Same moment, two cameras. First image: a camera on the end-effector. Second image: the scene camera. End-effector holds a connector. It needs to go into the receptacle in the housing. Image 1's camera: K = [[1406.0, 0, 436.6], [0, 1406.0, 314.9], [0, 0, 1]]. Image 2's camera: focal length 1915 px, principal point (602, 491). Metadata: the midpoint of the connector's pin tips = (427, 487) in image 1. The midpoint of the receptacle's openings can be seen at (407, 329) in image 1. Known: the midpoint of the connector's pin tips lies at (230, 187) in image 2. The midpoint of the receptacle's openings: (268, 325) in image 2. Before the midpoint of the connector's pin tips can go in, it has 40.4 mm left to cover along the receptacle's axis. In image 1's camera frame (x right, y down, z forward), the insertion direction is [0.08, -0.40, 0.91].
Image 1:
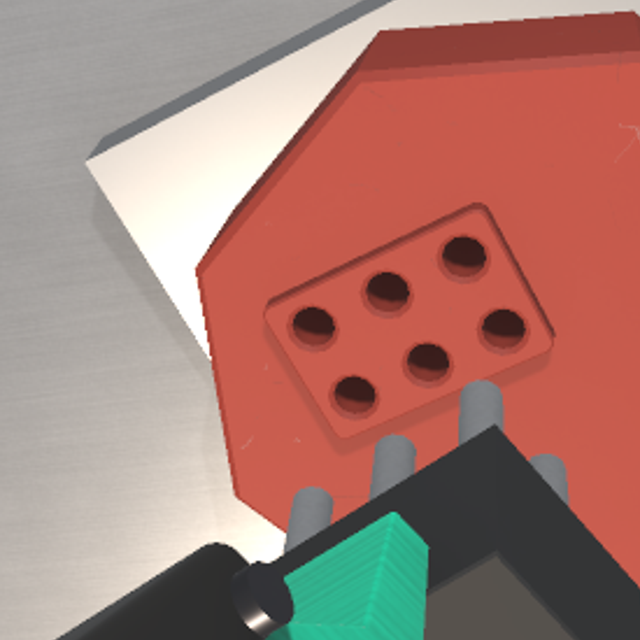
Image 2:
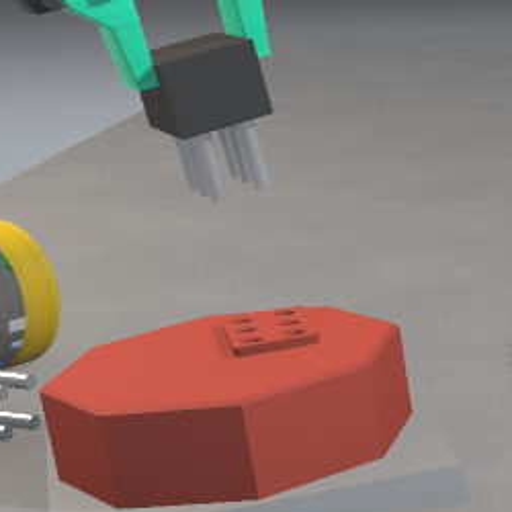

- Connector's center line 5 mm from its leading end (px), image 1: (426, 514)
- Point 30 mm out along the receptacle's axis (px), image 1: (381, 432)
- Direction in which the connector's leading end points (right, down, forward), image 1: [0.03, -0.49, 0.87]
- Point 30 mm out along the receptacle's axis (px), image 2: (250, 219)
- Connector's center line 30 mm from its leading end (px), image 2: (197, 77)
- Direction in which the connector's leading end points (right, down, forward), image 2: [0.21, 0.90, 0.37]
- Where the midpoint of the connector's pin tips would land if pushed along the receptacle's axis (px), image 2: (256, 332)
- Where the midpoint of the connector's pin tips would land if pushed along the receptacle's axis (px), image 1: (454, 339)
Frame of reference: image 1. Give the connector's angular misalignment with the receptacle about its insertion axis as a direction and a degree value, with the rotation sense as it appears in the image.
anticlockwise 9 deg
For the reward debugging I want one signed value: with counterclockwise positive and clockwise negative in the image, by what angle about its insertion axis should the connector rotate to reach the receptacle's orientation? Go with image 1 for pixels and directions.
-9°
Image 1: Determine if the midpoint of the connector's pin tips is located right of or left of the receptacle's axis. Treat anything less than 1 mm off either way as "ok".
Right
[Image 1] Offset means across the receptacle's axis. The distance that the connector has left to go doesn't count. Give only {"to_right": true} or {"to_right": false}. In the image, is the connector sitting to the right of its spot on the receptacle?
{"to_right": true}
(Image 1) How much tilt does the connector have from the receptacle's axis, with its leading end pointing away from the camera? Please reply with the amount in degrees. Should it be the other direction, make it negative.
-5
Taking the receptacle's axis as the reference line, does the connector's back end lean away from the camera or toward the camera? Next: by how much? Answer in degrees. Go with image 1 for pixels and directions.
Away, 5 degrees
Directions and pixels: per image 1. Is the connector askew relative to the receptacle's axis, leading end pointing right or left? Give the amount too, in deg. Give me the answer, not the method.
Left, 4 degrees
